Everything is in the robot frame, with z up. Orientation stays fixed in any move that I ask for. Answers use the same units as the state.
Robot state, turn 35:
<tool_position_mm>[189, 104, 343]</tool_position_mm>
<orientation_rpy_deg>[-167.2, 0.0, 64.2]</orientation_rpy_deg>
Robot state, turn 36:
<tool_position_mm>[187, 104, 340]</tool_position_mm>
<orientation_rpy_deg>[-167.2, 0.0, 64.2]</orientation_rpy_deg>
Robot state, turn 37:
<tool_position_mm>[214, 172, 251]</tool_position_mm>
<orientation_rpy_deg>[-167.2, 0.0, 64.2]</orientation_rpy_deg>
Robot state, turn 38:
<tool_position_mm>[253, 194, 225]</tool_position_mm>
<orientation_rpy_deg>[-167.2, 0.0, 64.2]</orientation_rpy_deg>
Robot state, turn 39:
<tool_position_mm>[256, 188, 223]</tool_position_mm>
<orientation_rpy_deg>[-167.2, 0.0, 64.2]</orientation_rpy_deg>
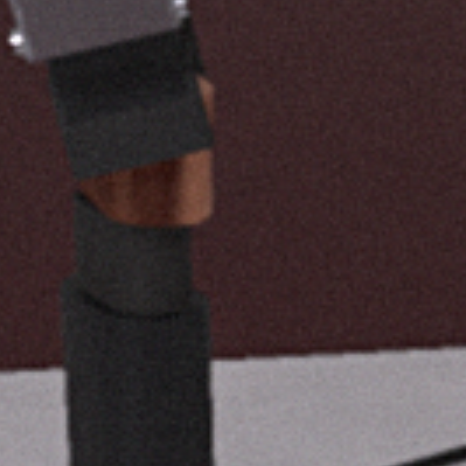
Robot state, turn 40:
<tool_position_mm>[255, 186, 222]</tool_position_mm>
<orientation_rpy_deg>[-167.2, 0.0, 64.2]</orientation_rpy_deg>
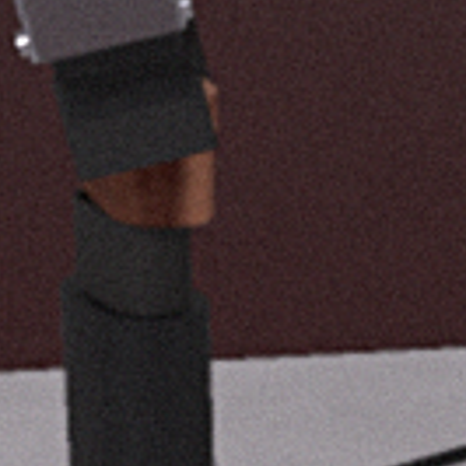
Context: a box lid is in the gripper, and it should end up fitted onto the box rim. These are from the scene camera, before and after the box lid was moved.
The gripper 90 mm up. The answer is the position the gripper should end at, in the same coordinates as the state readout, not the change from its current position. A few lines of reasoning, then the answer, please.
Now at [255, 186, 222]
Move by [0, 0, 90]
x: 255 + 0 = 255
y: 186 + 0 = 186
z: 222 + 90 = 312
So: [255, 186, 312]
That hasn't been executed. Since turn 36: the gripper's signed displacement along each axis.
[68, 82, -118]
